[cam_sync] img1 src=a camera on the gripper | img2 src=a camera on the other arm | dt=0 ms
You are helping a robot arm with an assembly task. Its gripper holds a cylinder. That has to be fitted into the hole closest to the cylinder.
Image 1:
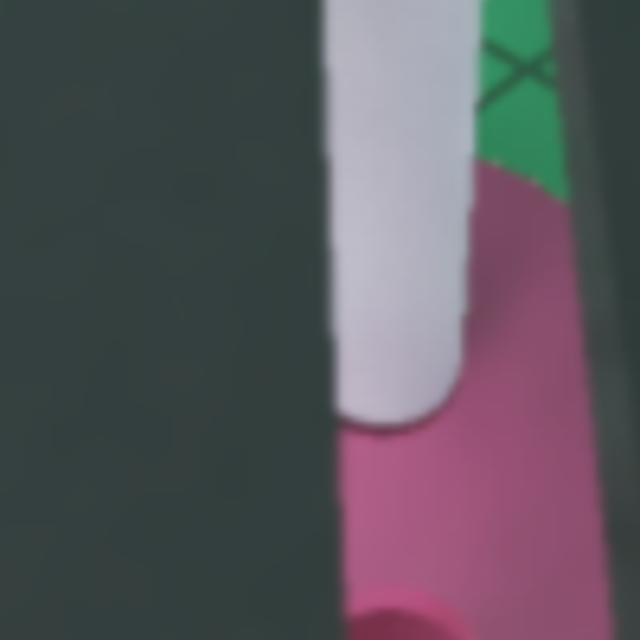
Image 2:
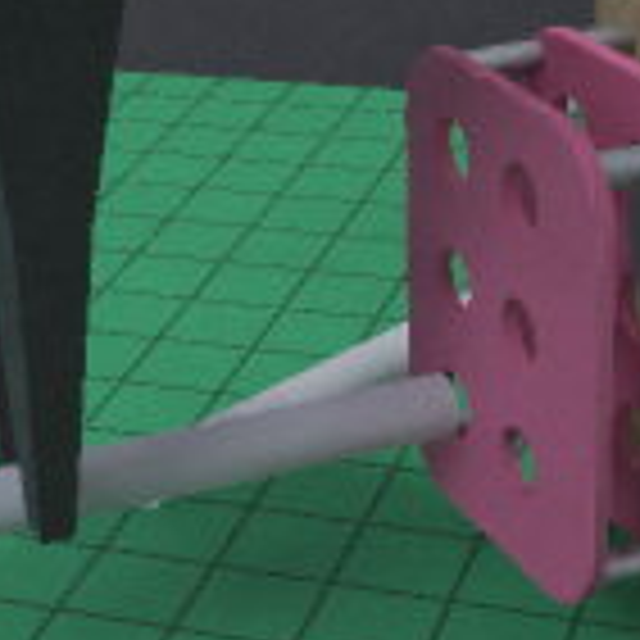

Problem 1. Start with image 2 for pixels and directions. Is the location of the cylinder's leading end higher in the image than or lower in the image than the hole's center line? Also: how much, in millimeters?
0 mm
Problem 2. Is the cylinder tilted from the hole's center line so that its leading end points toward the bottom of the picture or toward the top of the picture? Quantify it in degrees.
0 degrees
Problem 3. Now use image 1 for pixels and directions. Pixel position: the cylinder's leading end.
(382, 355)
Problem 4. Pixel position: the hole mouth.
(379, 365)
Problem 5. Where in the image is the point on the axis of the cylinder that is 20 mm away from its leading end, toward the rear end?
(389, 138)
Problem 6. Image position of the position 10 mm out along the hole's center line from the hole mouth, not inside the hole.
(383, 262)
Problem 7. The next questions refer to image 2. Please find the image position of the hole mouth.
(453, 403)
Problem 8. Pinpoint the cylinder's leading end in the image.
(445, 403)
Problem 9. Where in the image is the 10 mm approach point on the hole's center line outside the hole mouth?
(388, 417)
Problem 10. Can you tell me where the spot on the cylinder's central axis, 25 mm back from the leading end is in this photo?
(281, 440)
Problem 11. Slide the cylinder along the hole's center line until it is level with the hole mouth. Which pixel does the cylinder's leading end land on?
(452, 402)
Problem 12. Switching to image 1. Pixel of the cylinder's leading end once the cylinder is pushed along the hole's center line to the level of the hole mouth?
(382, 366)
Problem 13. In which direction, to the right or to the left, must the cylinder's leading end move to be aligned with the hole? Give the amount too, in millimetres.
0 mm
